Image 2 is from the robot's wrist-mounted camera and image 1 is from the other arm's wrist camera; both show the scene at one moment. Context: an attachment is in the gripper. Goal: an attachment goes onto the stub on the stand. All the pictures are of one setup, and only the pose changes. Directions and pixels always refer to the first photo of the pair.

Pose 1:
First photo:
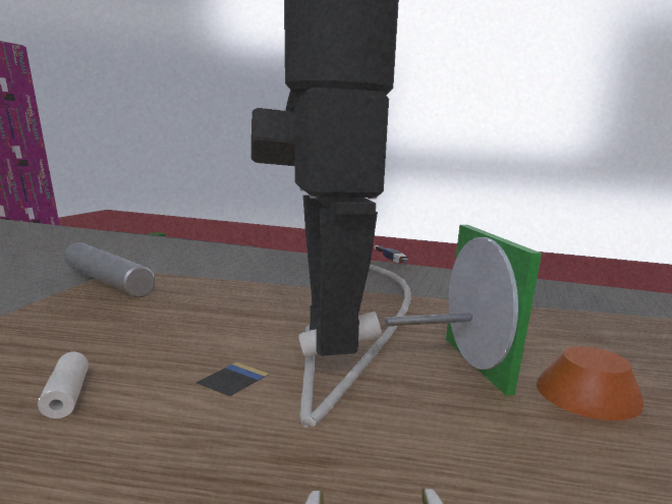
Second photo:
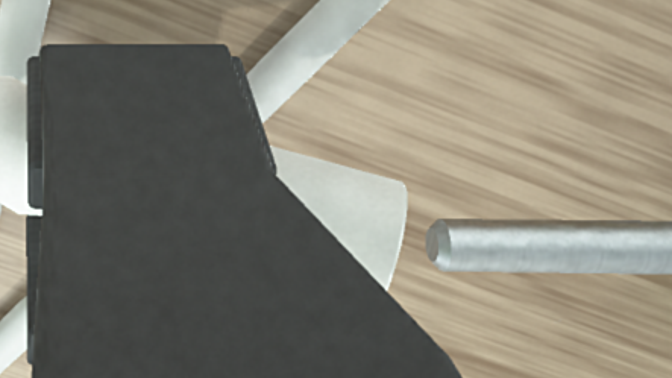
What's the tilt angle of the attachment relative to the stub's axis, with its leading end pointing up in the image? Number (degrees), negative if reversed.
13
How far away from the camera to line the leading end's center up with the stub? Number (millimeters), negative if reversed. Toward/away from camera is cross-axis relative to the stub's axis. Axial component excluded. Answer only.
1

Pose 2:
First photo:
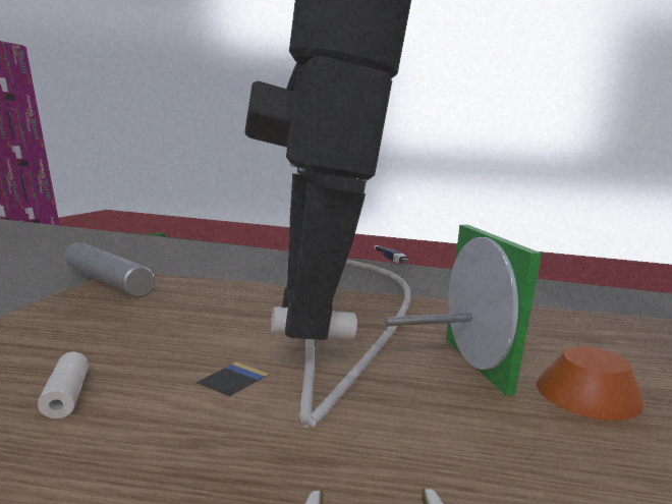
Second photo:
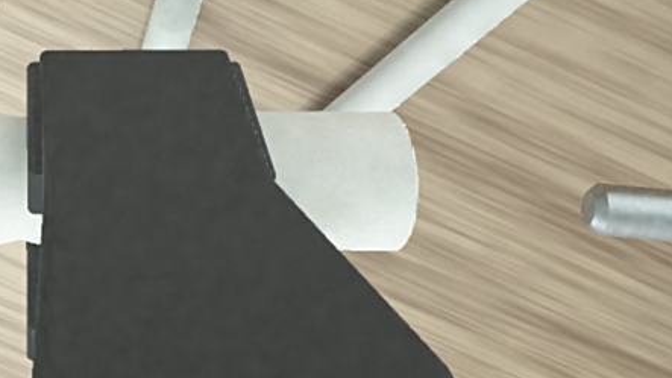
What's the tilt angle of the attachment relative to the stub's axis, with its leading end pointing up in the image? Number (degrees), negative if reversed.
-8
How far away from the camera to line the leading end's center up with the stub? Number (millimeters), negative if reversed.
-1

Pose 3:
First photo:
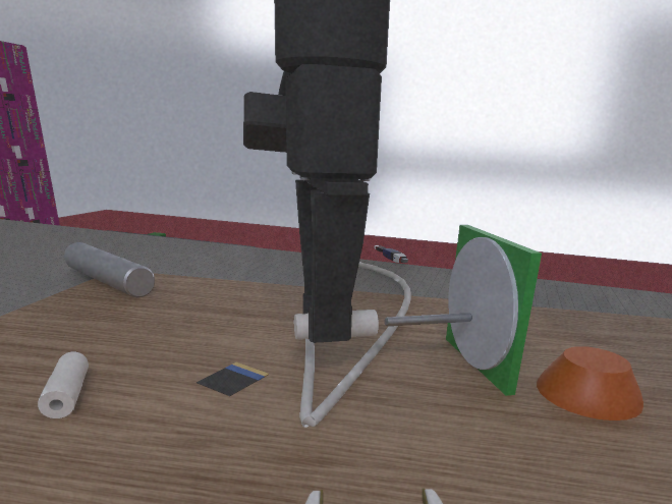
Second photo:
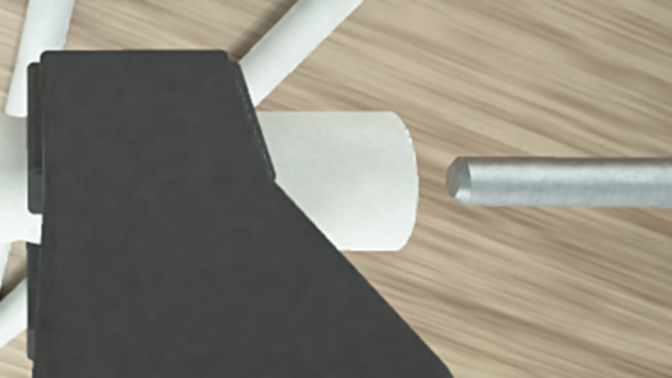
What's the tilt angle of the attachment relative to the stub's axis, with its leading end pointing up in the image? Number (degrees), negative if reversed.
0
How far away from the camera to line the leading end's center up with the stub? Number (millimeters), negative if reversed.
0

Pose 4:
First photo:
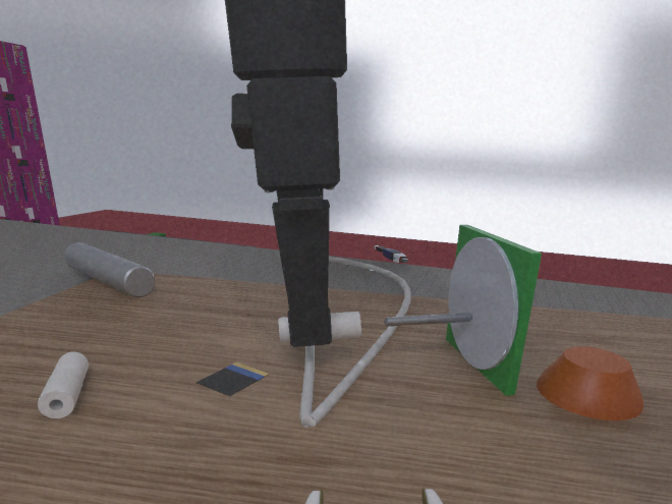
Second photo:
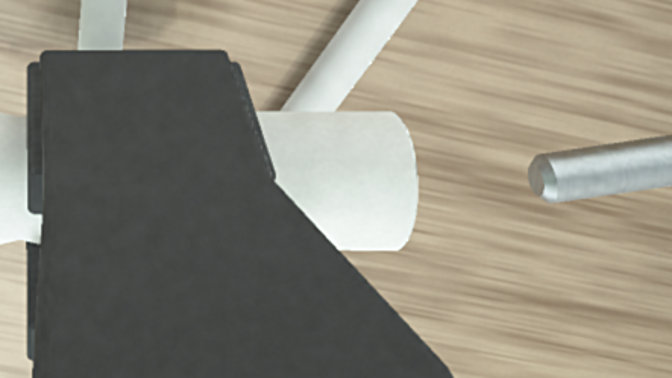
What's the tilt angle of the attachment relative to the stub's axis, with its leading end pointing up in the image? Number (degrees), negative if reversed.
1
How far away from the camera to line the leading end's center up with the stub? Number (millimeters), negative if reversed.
-2
